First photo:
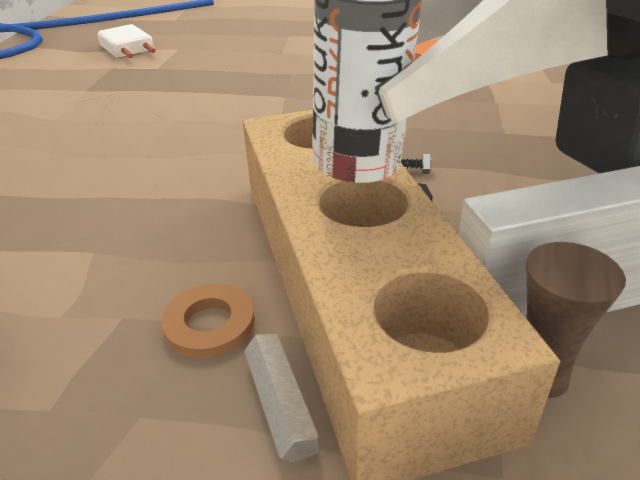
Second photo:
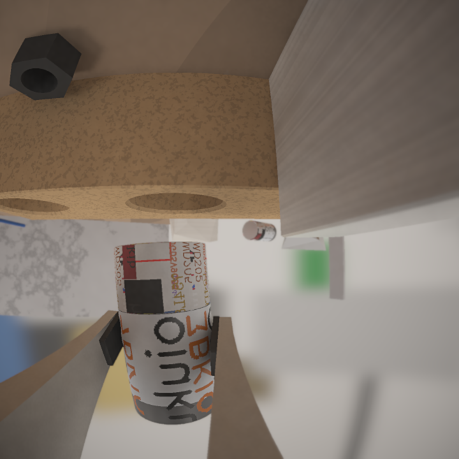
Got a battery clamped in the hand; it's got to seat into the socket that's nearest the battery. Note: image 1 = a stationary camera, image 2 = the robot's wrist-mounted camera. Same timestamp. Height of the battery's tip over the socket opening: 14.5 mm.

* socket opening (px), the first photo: (363, 198)
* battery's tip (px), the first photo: (356, 158)
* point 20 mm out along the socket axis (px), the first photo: (364, 152)
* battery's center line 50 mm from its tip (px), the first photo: (366, 22)
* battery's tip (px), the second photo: (159, 246)
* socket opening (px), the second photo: (175, 205)
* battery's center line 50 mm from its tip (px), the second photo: (173, 378)
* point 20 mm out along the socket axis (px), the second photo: (175, 261)
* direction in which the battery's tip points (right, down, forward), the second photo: [-0.08, -0.99, 0.13]
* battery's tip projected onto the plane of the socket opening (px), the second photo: (160, 206)
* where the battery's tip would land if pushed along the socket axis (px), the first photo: (356, 191)

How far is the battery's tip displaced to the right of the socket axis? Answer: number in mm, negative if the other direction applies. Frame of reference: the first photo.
-3

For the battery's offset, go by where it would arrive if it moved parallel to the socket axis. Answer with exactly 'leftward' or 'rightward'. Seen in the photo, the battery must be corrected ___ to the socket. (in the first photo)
rightward

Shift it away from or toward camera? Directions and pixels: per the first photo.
Toward

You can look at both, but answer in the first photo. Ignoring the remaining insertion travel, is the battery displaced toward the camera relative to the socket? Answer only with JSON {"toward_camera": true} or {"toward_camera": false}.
{"toward_camera": false}

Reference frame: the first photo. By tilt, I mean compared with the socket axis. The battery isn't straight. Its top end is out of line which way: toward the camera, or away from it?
toward

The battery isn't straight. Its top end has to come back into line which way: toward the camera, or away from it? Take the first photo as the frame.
away

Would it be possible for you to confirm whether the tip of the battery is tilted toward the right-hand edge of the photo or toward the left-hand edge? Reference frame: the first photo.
It is tilted toward the left-hand edge.

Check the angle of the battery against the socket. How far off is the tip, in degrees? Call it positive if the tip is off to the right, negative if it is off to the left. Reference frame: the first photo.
-3°

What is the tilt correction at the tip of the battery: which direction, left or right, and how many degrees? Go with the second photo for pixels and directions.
Right, 3°

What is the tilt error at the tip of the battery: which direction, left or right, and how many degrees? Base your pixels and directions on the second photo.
Left, 3°
